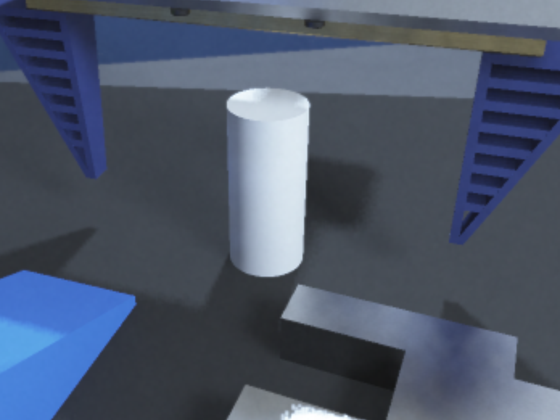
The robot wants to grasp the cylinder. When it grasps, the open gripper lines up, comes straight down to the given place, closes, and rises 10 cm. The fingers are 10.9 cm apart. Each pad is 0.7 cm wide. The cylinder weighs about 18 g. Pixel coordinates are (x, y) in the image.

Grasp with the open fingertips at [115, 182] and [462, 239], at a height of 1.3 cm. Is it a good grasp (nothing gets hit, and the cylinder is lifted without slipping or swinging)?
Yes.
